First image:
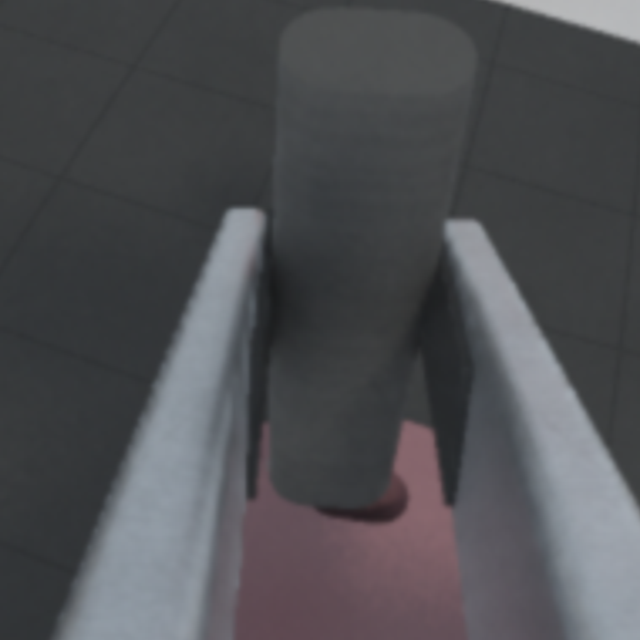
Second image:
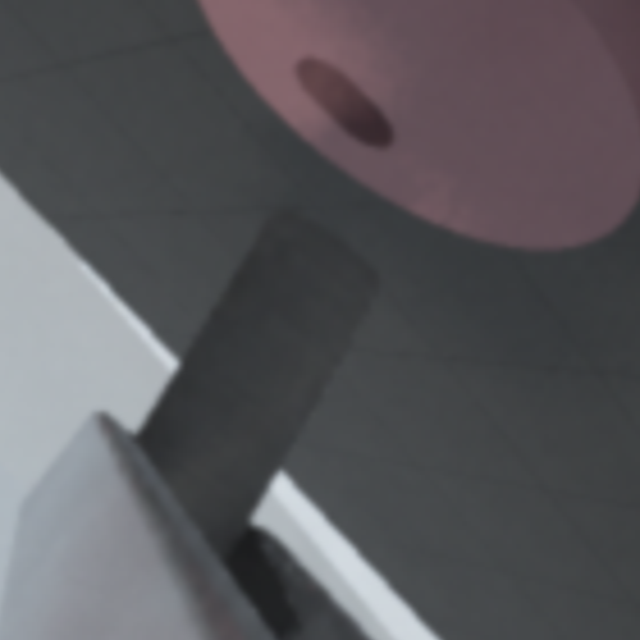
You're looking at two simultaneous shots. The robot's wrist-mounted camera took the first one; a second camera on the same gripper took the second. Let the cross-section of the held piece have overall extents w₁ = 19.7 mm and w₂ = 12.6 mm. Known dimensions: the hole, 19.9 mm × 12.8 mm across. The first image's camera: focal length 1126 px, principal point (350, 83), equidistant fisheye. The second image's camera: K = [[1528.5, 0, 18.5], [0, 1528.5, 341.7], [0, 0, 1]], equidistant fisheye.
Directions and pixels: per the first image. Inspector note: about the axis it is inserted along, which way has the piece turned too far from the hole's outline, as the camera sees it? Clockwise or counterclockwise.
counterclockwise
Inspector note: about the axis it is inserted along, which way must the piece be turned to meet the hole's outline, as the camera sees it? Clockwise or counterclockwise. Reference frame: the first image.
clockwise
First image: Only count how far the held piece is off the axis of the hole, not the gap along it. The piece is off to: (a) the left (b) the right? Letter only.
a
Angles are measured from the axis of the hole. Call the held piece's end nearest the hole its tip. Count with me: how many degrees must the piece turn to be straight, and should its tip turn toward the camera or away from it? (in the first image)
5 degrees, toward the camera.
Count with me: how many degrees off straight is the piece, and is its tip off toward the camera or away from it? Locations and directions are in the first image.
5 degrees, away from the camera.
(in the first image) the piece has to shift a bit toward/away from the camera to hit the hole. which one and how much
away, 13.9 mm
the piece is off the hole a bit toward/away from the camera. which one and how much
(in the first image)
toward, 13.9 mm
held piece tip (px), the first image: (330, 472)
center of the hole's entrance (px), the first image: (356, 491)
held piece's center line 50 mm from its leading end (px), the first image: (351, 291)
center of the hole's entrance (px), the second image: (344, 103)
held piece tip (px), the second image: (325, 253)
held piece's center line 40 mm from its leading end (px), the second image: (189, 484)
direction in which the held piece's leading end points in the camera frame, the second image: [0.53, -0.80, 0.29]
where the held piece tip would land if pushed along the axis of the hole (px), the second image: (421, 123)
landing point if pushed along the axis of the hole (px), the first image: (308, 545)
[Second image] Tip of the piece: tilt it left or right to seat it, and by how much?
Right by 6°
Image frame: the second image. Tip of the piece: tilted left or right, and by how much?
Left by 6°
